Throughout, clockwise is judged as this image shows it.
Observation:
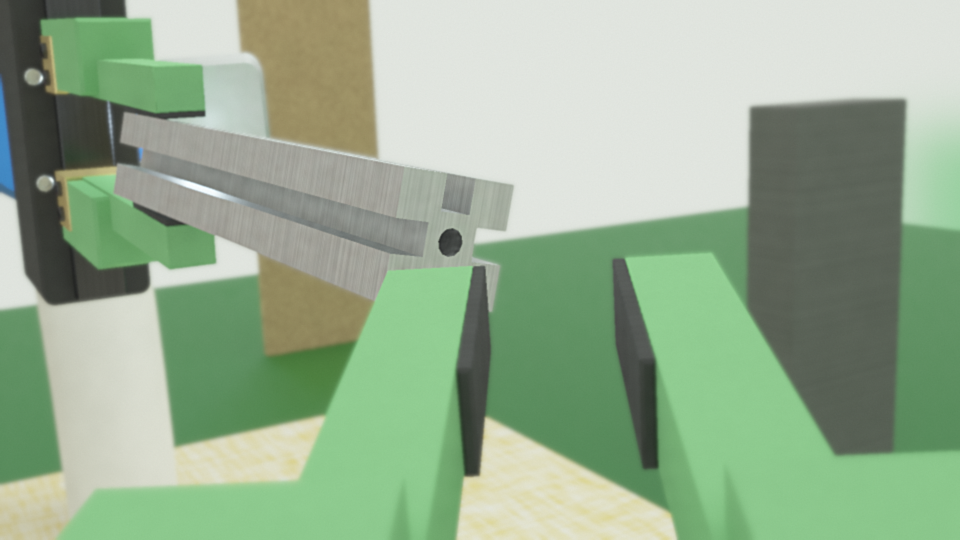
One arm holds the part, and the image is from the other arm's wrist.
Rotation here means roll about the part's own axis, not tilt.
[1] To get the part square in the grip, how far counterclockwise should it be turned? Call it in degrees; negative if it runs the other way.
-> 13
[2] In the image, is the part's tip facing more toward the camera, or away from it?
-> toward
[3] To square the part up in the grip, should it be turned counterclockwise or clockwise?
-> counterclockwise
